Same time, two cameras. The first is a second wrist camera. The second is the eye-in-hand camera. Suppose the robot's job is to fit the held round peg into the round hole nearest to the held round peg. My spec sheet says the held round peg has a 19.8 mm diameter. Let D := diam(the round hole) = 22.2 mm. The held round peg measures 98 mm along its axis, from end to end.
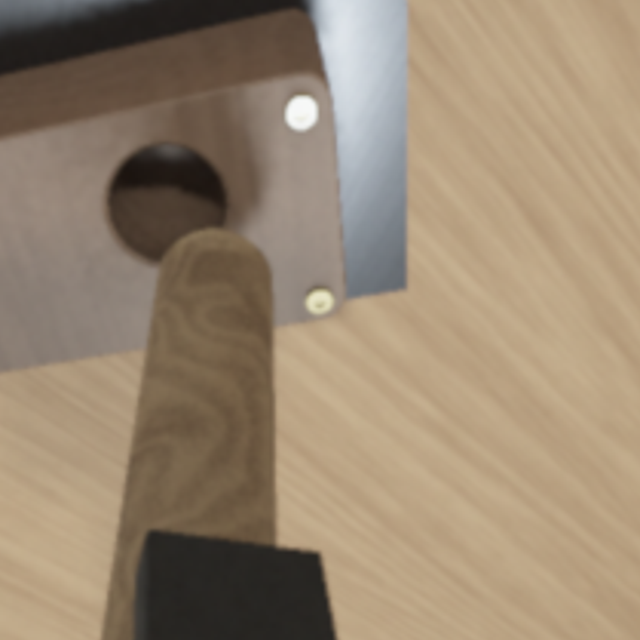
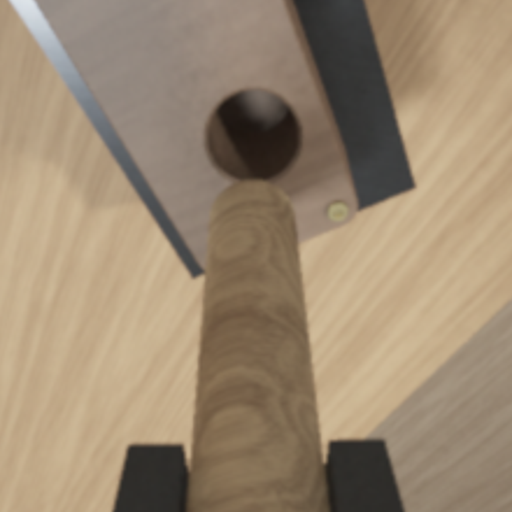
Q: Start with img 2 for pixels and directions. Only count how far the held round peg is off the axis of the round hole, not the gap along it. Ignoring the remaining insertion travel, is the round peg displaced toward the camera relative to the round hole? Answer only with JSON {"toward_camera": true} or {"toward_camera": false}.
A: {"toward_camera": false}
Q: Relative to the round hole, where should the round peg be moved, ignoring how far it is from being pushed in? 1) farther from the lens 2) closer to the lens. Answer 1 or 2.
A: 2
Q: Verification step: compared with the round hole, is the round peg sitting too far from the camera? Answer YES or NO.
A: YES
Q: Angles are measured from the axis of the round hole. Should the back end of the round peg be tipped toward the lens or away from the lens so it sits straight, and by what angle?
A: Away from the lens, 2.1°
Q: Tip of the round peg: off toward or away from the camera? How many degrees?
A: Away, 2.1°
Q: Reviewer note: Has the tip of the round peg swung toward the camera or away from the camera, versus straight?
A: The tip has swung 2.1° away from the camera.
